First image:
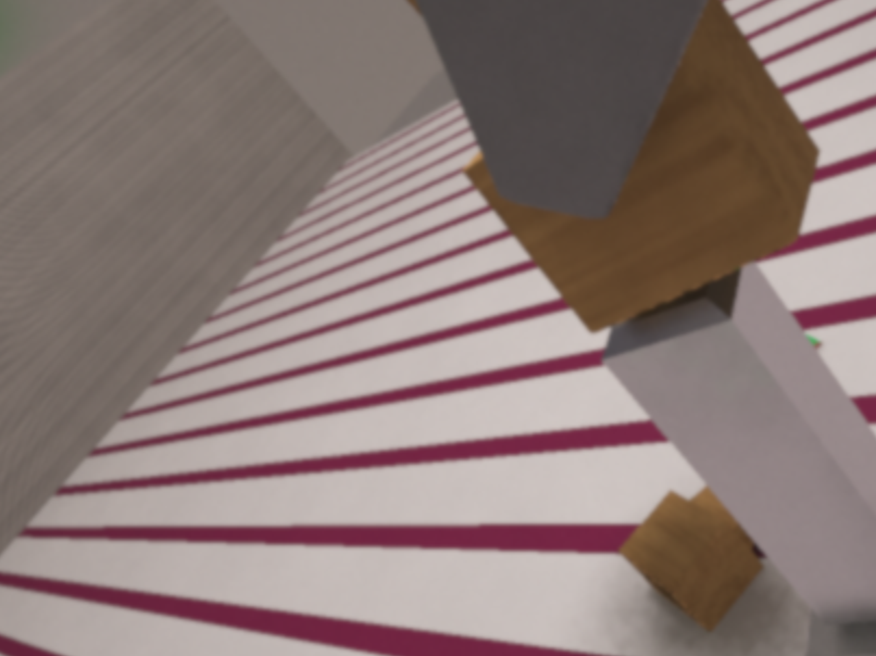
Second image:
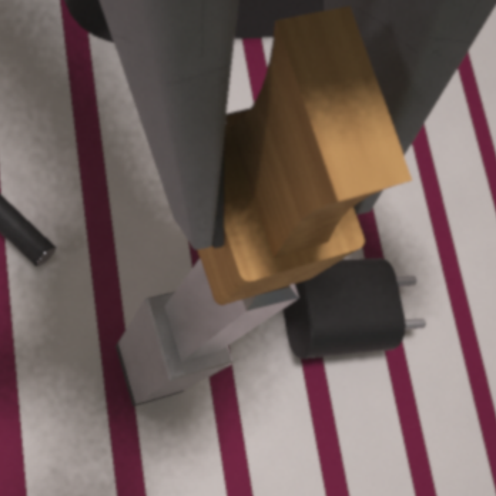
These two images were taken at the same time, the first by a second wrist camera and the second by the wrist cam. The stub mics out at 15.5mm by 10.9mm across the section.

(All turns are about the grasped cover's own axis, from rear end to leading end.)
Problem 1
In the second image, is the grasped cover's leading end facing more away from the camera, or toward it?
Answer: Away

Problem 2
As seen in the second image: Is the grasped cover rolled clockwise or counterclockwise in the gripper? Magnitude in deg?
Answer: Counterclockwise, 2°

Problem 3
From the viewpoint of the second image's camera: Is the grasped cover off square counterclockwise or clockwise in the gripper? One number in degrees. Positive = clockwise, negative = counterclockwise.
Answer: -2
